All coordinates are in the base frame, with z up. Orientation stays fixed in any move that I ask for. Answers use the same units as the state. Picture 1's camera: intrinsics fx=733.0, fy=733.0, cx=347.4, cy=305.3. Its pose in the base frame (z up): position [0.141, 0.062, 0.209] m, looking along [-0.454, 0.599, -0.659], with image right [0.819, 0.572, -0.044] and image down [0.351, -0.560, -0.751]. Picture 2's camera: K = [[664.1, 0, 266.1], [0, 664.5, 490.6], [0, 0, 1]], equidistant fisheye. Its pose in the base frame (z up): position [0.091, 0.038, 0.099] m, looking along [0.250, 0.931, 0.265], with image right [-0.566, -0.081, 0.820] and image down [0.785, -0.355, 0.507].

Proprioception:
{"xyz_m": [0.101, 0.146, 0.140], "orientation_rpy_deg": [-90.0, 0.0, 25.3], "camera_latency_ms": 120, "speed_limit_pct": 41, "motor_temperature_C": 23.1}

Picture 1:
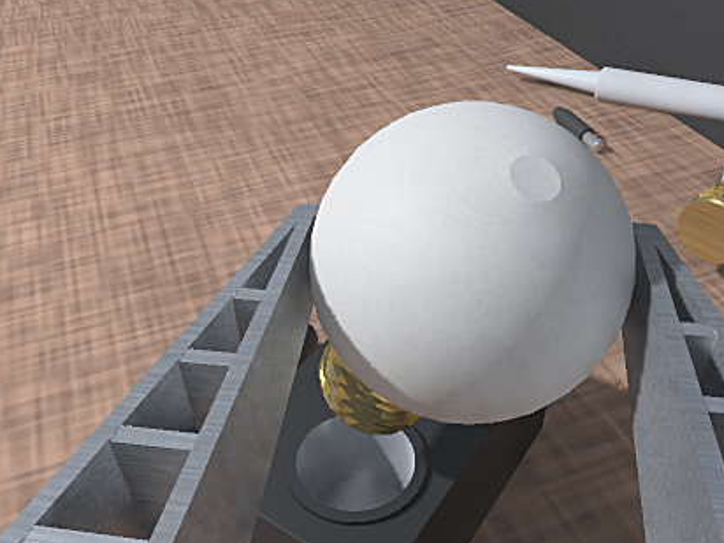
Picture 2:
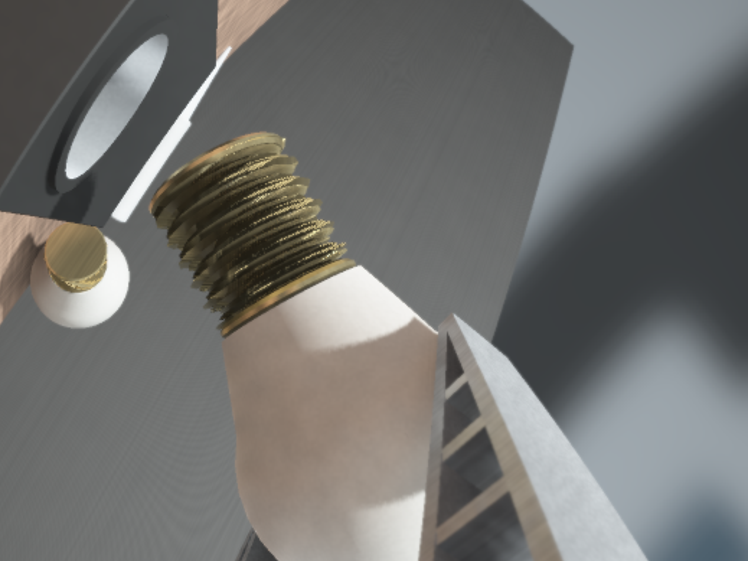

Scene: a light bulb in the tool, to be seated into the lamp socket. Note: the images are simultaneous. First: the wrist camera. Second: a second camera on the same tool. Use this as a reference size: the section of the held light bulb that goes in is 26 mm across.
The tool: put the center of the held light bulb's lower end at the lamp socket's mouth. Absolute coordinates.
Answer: [0.101, 0.137, 0.122]
